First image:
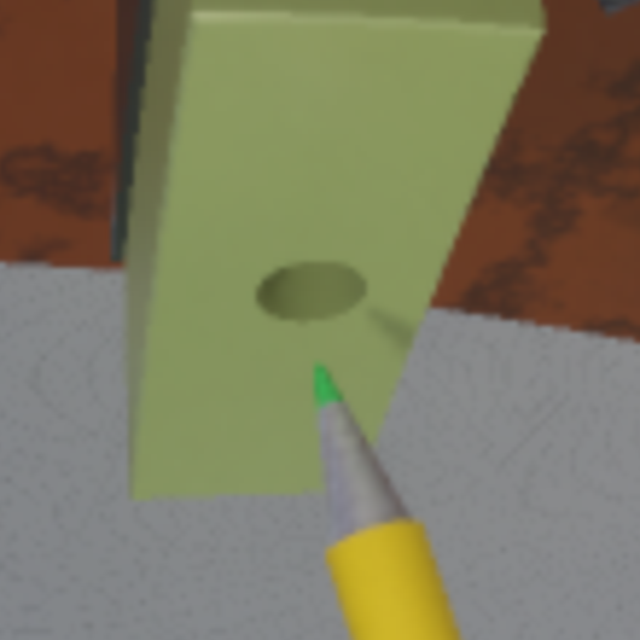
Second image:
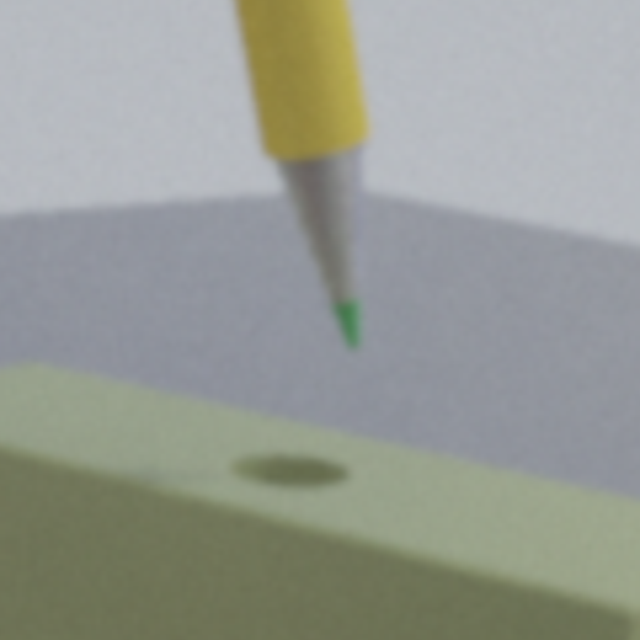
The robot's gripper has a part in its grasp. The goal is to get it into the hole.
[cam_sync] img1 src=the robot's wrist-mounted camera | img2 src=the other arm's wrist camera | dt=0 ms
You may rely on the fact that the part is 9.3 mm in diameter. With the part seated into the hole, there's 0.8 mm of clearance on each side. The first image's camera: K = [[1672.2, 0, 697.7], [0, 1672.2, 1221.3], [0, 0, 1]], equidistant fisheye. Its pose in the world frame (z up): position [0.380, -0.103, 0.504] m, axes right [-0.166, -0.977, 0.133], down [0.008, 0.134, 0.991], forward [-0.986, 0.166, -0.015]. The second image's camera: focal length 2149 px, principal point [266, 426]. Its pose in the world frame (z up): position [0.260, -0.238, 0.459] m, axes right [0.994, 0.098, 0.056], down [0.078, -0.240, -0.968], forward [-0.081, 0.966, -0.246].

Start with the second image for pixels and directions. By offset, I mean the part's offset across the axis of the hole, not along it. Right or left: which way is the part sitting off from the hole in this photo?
right

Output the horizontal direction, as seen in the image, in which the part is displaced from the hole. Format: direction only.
right

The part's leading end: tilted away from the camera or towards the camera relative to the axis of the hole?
Away

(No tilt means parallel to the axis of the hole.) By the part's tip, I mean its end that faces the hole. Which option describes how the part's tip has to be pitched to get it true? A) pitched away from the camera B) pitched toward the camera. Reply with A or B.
B

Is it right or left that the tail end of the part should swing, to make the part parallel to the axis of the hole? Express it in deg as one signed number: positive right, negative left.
13

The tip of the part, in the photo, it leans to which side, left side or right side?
right

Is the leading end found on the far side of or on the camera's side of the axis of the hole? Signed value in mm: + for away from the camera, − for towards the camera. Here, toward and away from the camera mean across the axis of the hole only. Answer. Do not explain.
-2.3
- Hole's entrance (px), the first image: [311, 292]
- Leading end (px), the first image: [317, 364]
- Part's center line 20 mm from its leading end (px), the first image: [380, 558]
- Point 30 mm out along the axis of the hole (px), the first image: [330, 561]
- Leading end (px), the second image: [353, 347]
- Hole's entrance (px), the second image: [289, 470]
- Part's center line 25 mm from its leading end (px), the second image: [302, 63]
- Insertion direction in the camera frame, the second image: [-0.06, 0.97, 0.25]
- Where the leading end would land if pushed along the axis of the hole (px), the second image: [344, 481]
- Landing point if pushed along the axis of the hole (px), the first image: [311, 261]
